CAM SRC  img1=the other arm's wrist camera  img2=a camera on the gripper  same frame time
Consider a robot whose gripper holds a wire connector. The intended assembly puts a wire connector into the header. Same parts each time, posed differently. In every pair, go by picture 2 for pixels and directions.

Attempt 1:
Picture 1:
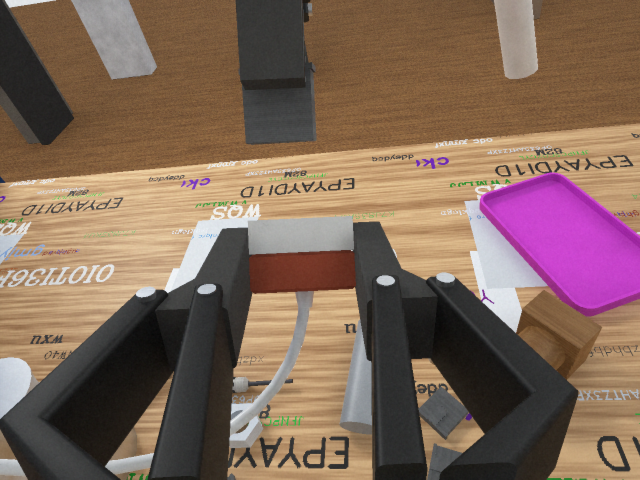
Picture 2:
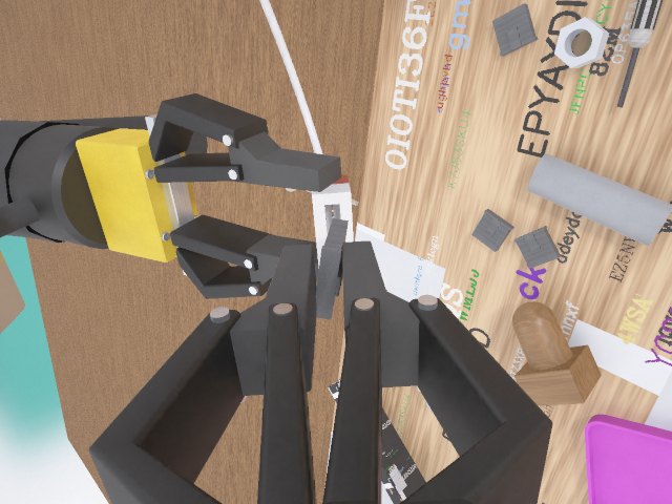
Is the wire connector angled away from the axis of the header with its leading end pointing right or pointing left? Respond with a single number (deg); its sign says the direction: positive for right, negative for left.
+10

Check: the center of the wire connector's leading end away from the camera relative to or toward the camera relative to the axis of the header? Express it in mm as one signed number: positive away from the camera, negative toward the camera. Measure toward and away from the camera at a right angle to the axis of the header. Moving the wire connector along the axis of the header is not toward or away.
-5.8

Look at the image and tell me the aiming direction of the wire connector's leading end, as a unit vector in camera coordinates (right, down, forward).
[0.11, -0.45, 0.89]

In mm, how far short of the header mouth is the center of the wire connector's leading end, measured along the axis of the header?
27.4 mm

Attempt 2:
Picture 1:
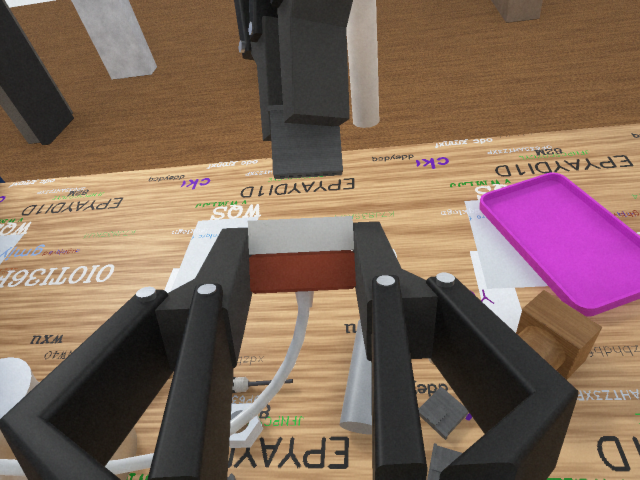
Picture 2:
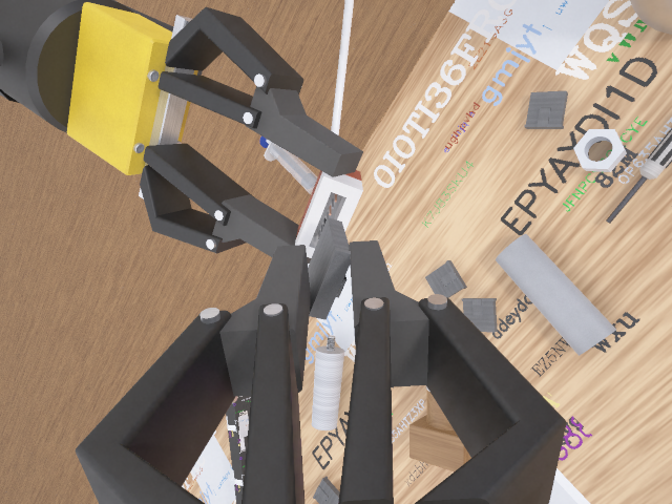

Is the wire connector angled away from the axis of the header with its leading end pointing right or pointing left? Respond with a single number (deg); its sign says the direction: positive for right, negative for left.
-7

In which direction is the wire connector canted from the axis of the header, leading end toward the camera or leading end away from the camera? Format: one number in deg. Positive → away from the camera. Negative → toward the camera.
-1

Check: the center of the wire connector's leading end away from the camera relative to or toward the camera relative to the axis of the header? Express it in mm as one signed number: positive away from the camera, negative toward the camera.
+3.0

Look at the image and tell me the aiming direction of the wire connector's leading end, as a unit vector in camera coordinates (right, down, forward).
[-0.14, -0.47, 0.87]

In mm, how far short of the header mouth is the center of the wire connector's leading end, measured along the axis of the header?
15.5 mm
